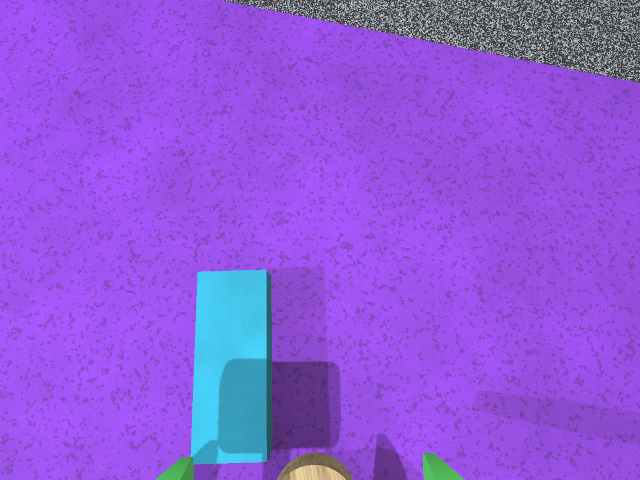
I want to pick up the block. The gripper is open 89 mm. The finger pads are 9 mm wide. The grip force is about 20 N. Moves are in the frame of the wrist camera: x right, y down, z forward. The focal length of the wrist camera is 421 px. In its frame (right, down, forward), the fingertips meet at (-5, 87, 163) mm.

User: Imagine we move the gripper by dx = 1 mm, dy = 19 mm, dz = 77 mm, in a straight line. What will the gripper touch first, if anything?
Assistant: The block

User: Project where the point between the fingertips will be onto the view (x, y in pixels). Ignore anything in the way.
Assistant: (313, 425)

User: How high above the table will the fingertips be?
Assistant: 17 mm

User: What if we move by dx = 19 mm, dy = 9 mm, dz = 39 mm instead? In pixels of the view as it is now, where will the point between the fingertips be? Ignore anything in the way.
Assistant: (349, 439)

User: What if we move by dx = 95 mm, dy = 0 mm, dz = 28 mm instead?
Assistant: (518, 430)

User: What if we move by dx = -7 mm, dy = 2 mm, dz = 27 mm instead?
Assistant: (293, 437)
